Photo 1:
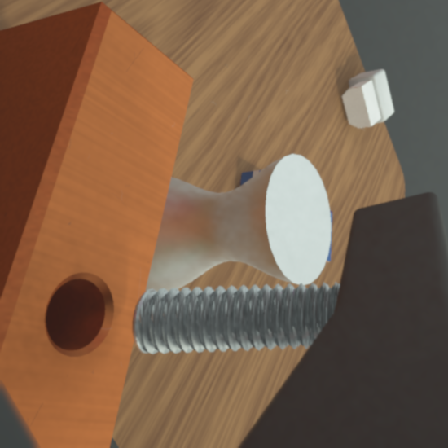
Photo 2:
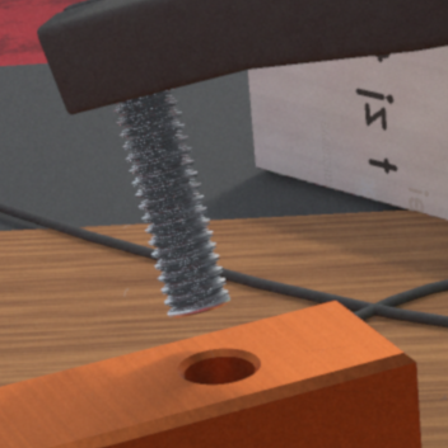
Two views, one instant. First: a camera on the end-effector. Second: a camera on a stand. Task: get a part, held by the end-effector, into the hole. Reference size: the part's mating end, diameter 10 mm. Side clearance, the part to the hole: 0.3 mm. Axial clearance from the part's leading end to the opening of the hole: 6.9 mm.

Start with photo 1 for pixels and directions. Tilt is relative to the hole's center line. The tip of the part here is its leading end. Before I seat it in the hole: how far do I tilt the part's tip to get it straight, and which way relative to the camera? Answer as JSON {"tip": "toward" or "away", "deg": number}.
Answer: {"tip": "away", "deg": 18.3}

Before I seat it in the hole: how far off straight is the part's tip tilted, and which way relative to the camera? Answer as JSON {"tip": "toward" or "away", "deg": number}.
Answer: {"tip": "toward", "deg": 18.3}

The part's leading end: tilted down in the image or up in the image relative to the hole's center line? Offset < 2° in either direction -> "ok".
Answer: ok

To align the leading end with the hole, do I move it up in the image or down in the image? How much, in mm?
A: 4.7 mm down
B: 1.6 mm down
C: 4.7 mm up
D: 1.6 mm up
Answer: D

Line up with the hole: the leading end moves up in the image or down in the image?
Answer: up

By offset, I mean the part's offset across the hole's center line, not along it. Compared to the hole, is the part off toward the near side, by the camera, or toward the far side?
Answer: Toward the far side, 6.0 mm.
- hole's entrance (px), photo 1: (81, 313)
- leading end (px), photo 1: (146, 321)
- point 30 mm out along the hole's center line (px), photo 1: (249, 304)
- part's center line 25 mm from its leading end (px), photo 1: (304, 315)
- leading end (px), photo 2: (199, 309)
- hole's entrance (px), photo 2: (219, 366)
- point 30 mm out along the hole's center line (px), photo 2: (202, 176)
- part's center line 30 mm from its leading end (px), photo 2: (148, 114)
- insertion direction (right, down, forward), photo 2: [0.08, 0.94, 0.33]
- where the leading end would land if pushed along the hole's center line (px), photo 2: (203, 350)
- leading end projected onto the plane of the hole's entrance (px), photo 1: (112, 322)

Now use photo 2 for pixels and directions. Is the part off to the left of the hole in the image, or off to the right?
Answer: It's off to the left.
